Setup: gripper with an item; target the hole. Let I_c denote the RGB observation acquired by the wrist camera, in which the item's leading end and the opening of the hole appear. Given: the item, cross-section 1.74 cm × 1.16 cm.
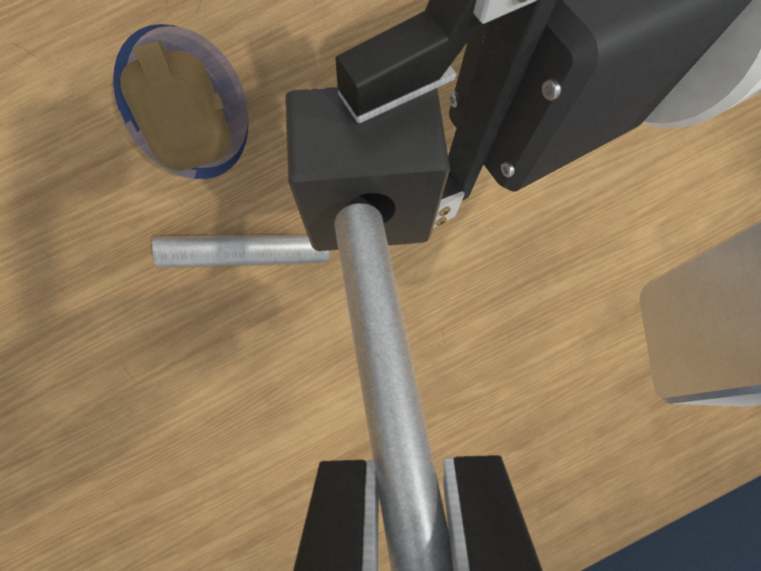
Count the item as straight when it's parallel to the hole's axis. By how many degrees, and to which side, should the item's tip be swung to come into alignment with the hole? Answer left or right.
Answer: 5 degrees, right
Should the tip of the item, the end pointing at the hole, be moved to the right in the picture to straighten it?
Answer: Yes
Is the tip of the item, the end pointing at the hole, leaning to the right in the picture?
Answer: No
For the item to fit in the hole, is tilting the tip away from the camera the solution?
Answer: No
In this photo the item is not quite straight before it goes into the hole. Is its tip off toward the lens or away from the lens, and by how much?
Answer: Away from the lens, 5°
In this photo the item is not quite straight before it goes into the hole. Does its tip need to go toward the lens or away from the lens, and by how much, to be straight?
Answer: Toward the lens, 5°
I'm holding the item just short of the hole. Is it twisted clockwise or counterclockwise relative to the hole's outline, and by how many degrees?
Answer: Counterclockwise, 4 degrees.
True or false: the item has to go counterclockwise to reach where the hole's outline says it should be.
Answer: False.
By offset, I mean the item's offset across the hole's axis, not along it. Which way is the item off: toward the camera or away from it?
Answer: Toward the camera, 3 mm.
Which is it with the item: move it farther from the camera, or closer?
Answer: Move it farther from the camera, 3 mm.
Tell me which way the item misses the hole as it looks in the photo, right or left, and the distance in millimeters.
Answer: Left, 3 millimeters
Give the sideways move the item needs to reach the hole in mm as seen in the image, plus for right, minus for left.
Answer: +3 mm
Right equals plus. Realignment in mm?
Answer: 3 mm
